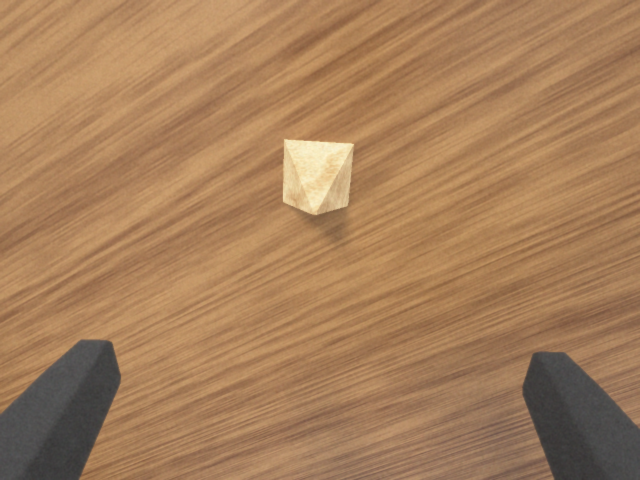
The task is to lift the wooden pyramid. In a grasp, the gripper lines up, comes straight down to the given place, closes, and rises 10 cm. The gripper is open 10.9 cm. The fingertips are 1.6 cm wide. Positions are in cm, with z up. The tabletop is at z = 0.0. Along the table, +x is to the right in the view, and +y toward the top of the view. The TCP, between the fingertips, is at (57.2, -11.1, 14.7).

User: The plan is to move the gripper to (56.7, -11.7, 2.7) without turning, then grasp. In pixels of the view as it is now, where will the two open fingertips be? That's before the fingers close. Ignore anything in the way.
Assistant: (201, 188) and (431, 194)

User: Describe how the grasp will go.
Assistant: It's held firmly, and lifts cleanly.

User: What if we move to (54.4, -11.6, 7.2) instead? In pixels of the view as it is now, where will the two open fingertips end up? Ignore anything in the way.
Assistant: (119, 234) and (392, 241)

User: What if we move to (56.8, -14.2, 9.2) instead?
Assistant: (175, 318) and (454, 325)

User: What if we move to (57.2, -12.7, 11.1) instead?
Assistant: (164, 320) and (482, 329)

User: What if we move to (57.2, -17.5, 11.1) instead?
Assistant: (184, 413) and (461, 421)
